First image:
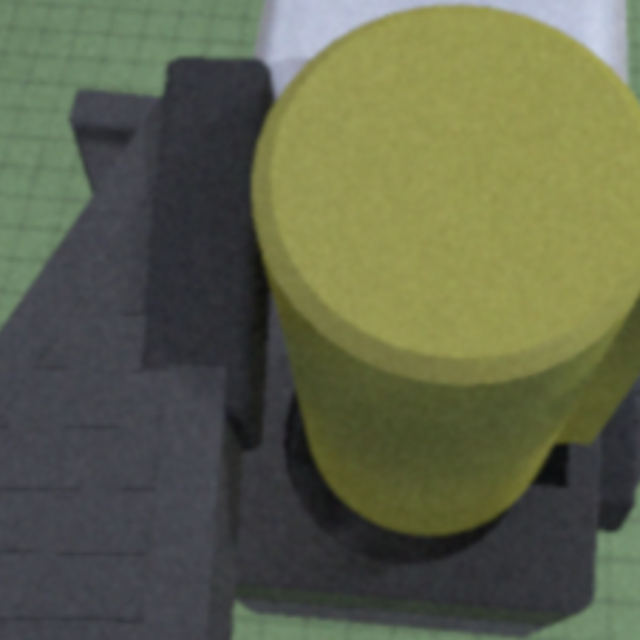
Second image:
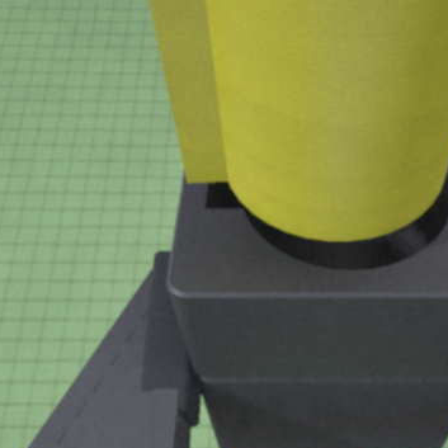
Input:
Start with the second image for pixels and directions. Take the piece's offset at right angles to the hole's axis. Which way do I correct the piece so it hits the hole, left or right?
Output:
right

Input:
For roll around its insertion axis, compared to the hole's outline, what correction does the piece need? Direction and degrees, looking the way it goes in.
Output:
Clockwise 4°

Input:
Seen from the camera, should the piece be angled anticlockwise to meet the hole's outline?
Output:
No

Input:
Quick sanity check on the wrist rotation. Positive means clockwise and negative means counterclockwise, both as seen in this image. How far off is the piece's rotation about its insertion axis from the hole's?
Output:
-4°

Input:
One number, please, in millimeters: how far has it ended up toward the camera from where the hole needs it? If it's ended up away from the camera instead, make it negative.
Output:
+1.8 mm

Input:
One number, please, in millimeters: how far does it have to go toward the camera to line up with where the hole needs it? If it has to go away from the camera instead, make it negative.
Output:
-1.8 mm

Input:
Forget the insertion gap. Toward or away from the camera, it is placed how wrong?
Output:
Too much toward the camera
